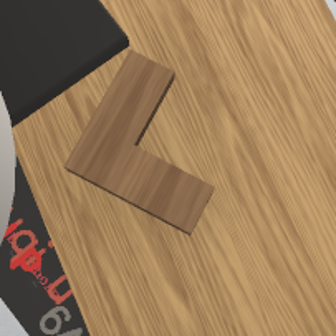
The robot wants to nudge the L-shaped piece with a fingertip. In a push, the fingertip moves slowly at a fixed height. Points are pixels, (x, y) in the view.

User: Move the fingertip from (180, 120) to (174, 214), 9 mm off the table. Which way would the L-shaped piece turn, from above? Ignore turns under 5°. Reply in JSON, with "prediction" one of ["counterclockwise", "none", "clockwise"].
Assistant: {"prediction": "clockwise"}
